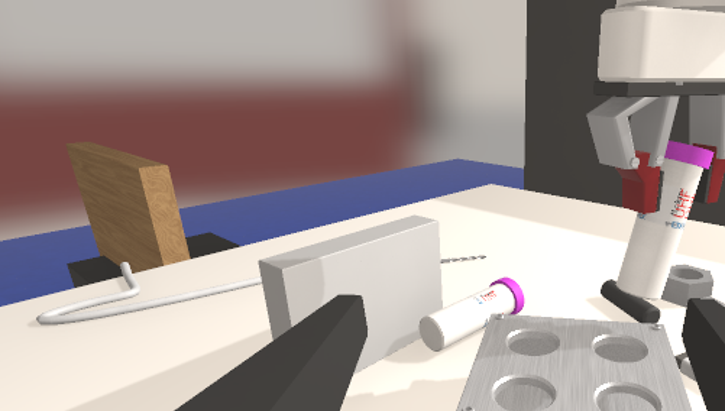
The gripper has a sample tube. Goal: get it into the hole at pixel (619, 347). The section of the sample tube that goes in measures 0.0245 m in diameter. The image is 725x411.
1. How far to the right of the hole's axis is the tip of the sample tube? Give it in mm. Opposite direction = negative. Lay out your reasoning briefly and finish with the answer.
Leading end at [637, 292], hole at [619, 347]
Gap along the axis ≈ 23.0 mm
Pushed straight in, it lands at [633, 329]
Its miss has a component of 12.1 px to the right
Scale that way ≈ 1.91 px/mm
Offset = 12.1 / 1.91 = 6.3 mm
So: 6.3

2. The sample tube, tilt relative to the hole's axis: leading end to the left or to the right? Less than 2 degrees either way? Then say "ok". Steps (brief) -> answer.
Leading end at [637, 292]
50 mm back along its center line: [666, 202]
If it were straight, that would be at [647, 201]
The difference has a component of 19.3 px to the right
At about 2.03 px/mm, that's 19.3 / 2.03 = 9.5 mm
Its upper end leans asin(9.5 / 50) = 11° that way, so its leading end points to the left
So: Left

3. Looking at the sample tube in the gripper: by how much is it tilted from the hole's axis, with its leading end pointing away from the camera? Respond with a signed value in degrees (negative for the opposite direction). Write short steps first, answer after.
If it were straight, the sample tube would be seen about 66° from end-on
It's seen about 78° from end-on
Its upper end leans 78 - 66 = 12° further from the camera, so its leading end points nearer to the camera
So: -12

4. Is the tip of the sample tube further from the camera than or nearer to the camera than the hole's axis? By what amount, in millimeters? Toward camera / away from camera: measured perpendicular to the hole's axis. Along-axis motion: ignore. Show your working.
Leading end at [637, 292], hole at [619, 347]
Gap along the axis ≈ 23.0 mm
Pushed straight in, it lands at [633, 329]
Its miss has a component of 19.2 px further from the camera
Scale that way ≈ 0.9 px/mm
Offset = 19.2 / 0.9 = 21.3 mm
So: 21.3 mm further

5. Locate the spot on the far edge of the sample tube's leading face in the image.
[637, 287]

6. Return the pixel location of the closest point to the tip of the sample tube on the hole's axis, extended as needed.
[623, 307]
